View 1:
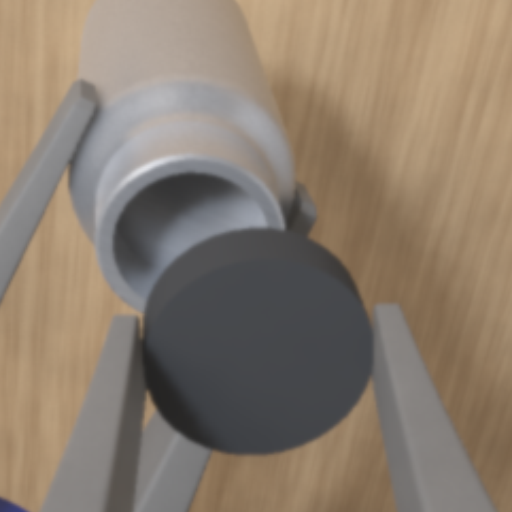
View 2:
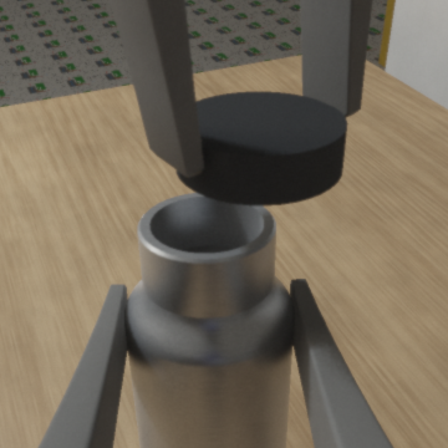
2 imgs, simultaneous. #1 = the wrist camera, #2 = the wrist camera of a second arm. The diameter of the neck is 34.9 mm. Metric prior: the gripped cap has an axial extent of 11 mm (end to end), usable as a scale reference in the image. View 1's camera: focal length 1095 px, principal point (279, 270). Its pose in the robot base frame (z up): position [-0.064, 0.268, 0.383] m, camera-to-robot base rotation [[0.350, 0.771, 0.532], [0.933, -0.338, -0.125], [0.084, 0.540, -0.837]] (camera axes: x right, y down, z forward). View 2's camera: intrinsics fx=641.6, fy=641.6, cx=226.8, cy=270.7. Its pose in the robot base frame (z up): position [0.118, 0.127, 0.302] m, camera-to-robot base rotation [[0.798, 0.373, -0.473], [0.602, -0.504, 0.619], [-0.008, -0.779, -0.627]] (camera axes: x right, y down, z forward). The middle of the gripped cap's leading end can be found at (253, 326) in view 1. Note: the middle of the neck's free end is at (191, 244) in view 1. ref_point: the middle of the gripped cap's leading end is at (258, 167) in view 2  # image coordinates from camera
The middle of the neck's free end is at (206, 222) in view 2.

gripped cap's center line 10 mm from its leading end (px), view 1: (259, 357)
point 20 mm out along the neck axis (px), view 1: (198, 299)
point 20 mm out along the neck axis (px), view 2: (204, 148)
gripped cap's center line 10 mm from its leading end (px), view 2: (259, 126)
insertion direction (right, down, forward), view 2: [0.01, 0.83, 0.56]
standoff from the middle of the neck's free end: 16 mm
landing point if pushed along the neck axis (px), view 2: (257, 226)
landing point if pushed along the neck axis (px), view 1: (244, 281)
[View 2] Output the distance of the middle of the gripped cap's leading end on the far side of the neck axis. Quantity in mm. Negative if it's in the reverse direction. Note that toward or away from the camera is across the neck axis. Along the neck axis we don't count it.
-2
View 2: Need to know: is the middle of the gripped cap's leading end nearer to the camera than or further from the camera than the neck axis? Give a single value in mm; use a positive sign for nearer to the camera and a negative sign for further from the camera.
2
